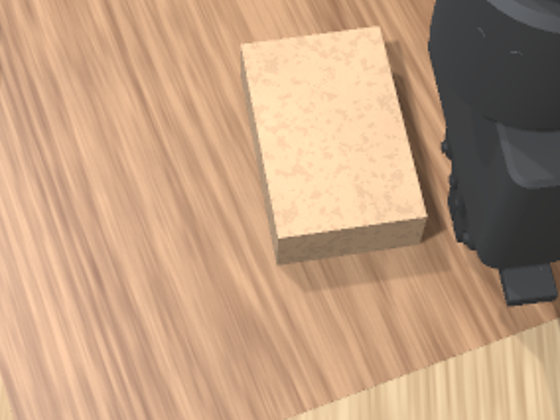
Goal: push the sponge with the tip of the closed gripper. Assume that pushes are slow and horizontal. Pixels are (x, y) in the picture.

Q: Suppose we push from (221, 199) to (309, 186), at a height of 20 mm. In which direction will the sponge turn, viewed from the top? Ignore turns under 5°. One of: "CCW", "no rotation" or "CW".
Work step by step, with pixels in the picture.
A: In the picture, it goes mostly right.
The center of mass is at (329, 143). Projected to the push's height, it's at (330, 135).
The push's line passes below the center of mass.
Pushing right, below the center of mass, turns it counterclockwise.
Answer: CCW
